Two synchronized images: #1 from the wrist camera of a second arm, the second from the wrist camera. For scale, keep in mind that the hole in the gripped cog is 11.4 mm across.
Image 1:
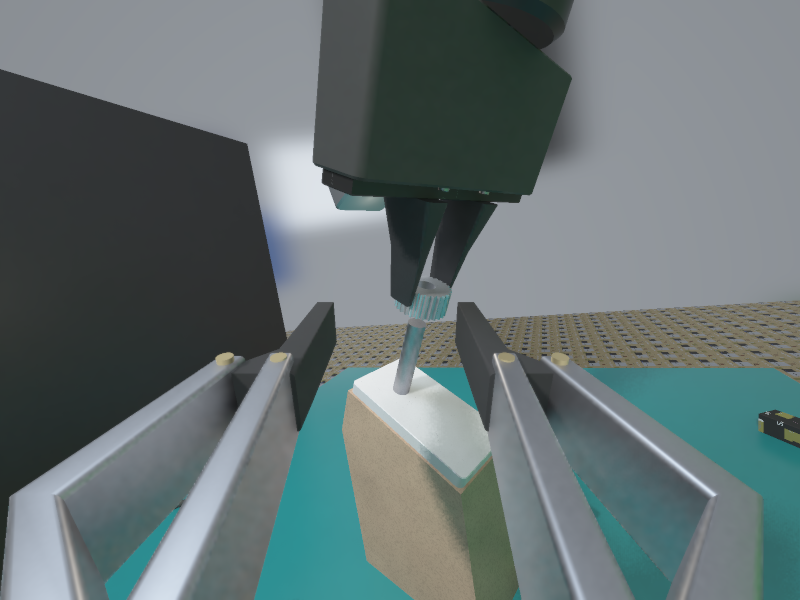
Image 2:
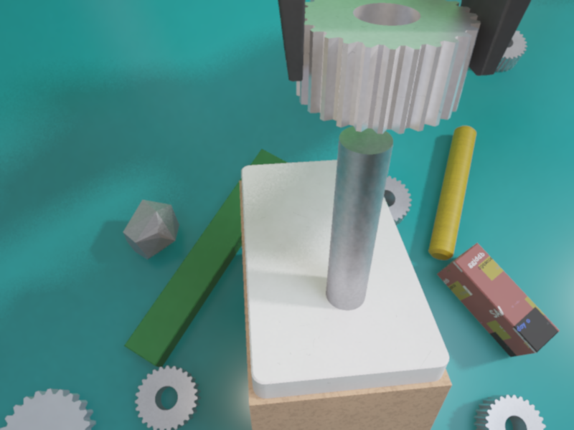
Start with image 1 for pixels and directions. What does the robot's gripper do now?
Move the gripped cog 0.5 mm further from the camera. Then slide it straight on.
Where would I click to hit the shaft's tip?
(417, 322)
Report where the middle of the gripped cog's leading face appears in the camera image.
(420, 307)
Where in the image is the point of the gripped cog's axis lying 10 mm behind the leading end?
(423, 291)
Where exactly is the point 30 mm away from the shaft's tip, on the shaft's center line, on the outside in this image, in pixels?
(428, 276)
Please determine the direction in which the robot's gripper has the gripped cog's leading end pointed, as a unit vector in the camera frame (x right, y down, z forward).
[-0.19, 0.89, 0.42]
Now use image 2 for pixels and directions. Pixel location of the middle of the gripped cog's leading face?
(375, 91)
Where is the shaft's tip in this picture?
(366, 139)
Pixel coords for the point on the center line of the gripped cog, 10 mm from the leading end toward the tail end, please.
(383, 39)
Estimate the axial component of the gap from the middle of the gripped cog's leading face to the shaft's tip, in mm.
10.7
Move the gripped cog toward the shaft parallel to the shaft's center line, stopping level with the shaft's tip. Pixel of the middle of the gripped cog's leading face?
(369, 139)
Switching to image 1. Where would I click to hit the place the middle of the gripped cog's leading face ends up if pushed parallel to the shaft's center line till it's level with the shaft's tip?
(416, 323)
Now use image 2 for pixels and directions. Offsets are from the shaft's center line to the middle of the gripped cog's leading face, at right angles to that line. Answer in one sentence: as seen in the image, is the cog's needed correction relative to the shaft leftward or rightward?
Its needed correction is leftward.
